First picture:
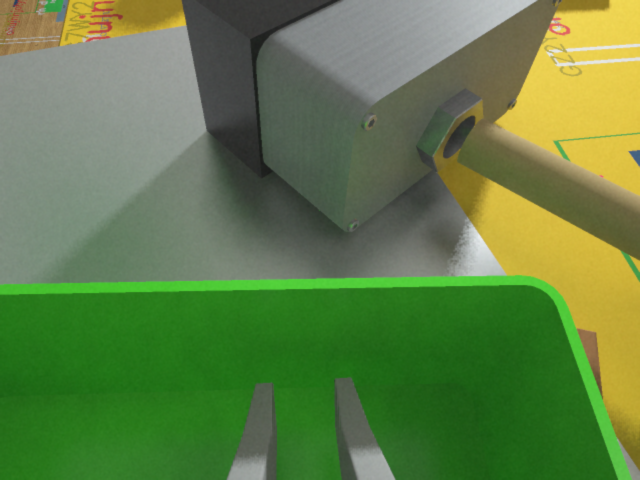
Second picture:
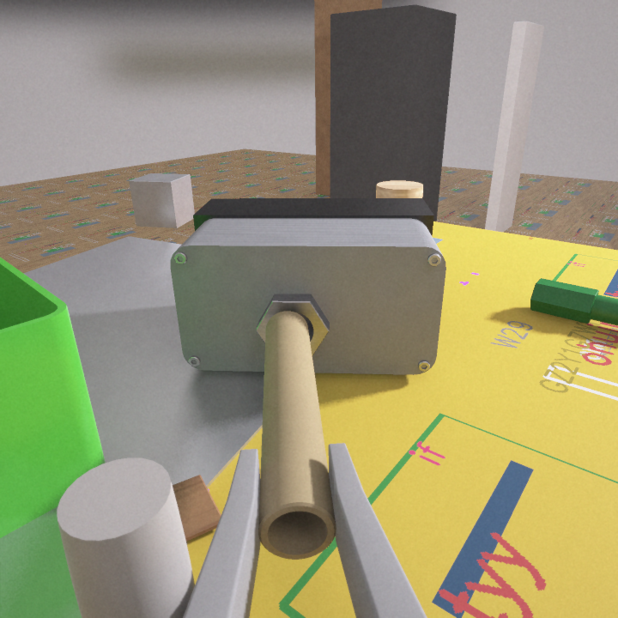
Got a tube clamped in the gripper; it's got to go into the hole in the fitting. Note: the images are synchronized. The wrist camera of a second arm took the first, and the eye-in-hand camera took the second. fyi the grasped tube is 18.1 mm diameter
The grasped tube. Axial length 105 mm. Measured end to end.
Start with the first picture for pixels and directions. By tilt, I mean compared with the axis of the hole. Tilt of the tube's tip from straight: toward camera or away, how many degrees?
Toward, 4.9°
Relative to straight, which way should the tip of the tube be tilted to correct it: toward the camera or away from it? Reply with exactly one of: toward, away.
away
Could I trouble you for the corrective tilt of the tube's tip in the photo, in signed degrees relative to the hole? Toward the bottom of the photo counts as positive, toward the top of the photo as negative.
-5.5°
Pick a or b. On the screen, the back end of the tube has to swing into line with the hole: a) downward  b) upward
a
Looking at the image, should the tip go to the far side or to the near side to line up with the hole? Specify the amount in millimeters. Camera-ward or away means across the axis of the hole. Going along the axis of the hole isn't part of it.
3.2 mm to the far side
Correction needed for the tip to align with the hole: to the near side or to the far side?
far side
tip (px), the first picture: (470, 141)
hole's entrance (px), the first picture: (459, 137)
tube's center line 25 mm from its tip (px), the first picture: (532, 173)
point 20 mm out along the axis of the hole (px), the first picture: (502, 166)
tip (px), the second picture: (287, 330)
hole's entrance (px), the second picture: (292, 330)
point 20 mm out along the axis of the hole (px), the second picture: (287, 353)
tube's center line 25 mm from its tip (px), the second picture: (288, 359)
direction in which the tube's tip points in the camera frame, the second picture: [-0.06, -0.41, 0.91]
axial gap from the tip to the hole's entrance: 5.5 mm
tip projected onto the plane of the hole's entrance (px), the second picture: (288, 324)
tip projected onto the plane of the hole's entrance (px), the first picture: (459, 133)
